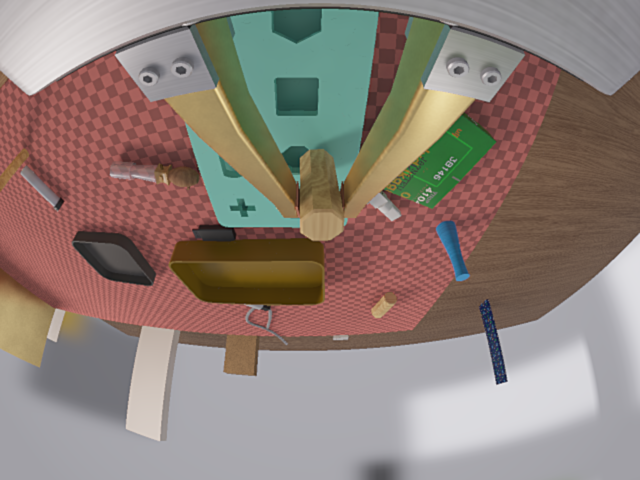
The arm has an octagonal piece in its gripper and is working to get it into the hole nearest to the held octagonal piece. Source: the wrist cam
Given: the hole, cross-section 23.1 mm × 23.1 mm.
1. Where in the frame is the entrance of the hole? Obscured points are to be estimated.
[297, 160]

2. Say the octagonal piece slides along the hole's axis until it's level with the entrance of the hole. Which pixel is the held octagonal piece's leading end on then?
[316, 160]

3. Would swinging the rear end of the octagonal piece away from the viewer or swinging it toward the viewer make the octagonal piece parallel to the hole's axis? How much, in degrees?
5.4 degrees away

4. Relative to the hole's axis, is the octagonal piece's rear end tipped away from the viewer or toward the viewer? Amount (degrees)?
5.4 degrees toward

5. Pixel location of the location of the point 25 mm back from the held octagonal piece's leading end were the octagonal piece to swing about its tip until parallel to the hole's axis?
[316, 187]

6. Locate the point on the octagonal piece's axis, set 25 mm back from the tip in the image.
[318, 184]

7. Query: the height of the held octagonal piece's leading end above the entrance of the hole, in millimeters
2.4

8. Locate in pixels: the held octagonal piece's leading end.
[316, 162]

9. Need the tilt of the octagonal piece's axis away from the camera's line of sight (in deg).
31.1

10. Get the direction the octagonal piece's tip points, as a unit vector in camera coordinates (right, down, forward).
[-0.05, -0.74, 0.67]

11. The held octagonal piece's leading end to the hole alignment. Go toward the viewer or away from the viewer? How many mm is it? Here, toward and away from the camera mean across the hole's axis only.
1.0 mm away

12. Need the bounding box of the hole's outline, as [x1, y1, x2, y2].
[280, 146, 315, 174]

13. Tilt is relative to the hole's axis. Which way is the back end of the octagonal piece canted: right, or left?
It's canted right.

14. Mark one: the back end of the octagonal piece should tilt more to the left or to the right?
left
